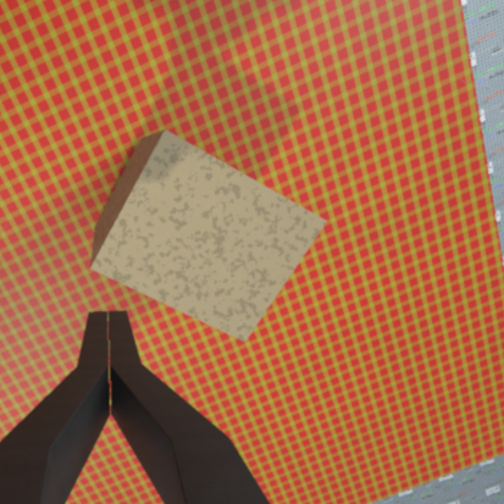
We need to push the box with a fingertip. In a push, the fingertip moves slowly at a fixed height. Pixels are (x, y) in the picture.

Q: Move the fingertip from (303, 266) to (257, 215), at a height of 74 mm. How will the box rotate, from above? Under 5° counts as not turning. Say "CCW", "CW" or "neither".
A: CCW
